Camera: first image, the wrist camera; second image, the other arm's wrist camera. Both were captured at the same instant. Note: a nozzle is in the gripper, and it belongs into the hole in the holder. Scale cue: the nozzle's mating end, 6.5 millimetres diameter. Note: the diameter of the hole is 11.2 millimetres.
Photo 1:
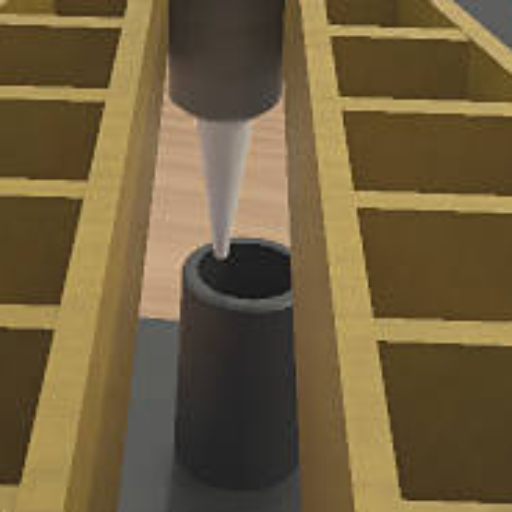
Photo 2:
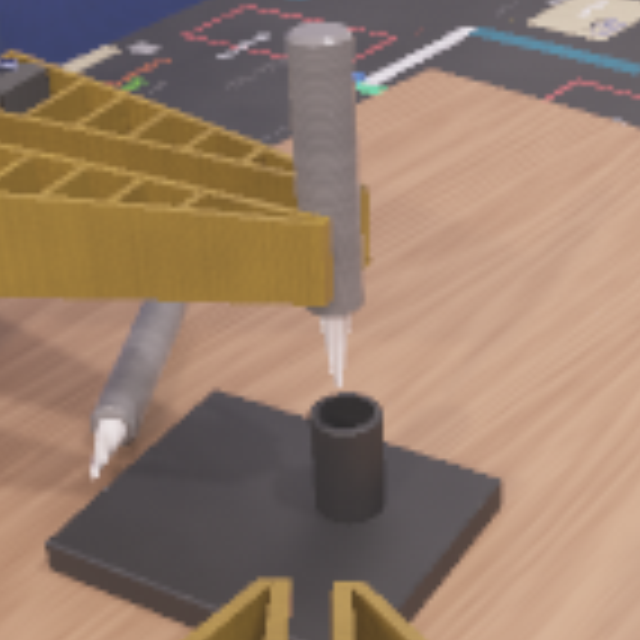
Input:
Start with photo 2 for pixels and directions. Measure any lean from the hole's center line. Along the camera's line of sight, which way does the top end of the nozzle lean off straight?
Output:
Away from the camera

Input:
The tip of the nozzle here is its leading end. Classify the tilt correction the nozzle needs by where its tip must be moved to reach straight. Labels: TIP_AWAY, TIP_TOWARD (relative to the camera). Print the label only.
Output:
TIP_AWAY

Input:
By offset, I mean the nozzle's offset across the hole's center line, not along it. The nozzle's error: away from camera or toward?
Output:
Away from the camera.

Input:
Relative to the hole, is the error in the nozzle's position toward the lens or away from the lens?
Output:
Away from the lens

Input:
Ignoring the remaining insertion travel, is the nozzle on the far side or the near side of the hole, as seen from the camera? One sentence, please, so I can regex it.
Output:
It is on the far side.

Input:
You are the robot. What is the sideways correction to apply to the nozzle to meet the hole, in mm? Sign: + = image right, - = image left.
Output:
+1.1 mm

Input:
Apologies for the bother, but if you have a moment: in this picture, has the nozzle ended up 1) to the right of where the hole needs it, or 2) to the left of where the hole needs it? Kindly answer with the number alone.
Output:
2
